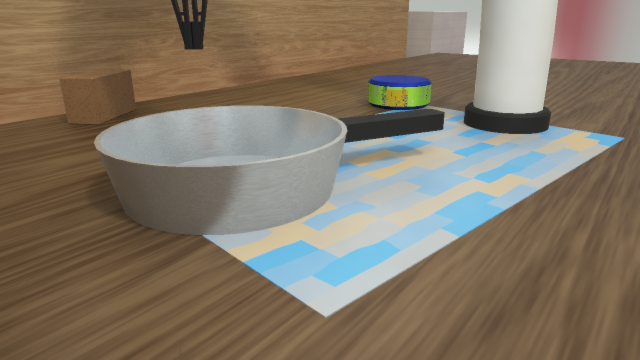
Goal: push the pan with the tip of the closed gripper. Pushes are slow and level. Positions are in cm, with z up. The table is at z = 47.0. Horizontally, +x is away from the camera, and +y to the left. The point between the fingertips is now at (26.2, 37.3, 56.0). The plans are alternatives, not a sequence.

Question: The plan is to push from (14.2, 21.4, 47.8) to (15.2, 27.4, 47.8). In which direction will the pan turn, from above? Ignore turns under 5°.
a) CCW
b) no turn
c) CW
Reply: b

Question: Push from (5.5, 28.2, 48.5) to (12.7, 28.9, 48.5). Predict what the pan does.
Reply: It slides, and turns counterclockwise by about 10° (seen from above).

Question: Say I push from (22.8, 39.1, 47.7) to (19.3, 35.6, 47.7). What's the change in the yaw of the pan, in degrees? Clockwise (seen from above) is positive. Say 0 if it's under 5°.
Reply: 0
